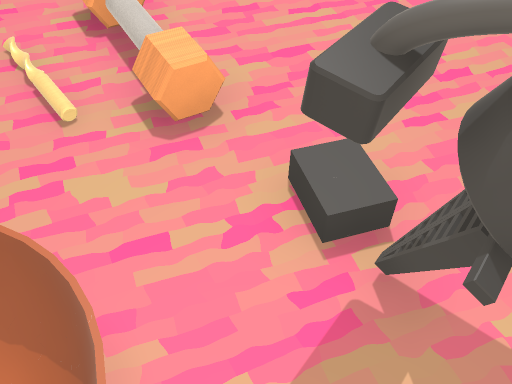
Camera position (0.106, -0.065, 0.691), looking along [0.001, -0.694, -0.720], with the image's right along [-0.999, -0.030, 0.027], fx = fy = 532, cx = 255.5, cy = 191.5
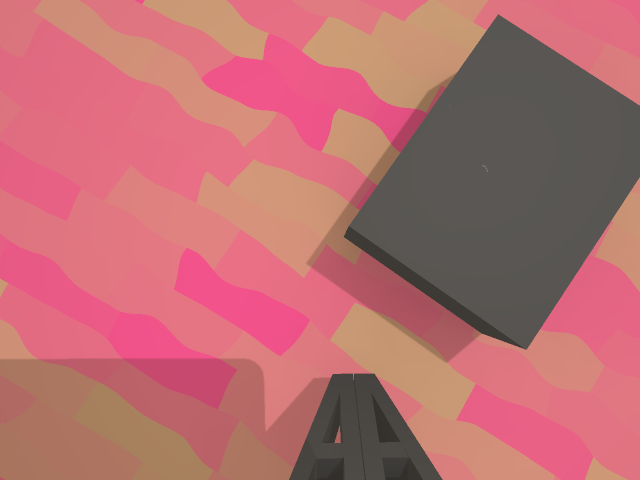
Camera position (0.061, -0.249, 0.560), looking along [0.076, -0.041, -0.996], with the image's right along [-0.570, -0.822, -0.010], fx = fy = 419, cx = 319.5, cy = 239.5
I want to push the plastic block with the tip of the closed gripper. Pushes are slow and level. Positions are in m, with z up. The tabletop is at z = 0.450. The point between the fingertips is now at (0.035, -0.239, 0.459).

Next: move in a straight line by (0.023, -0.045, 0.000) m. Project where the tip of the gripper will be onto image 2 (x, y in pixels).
(450, 199)

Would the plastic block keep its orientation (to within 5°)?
No.

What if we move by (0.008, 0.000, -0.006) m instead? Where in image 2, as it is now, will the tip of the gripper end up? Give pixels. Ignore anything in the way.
(333, 356)

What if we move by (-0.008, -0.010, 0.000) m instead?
(409, 392)
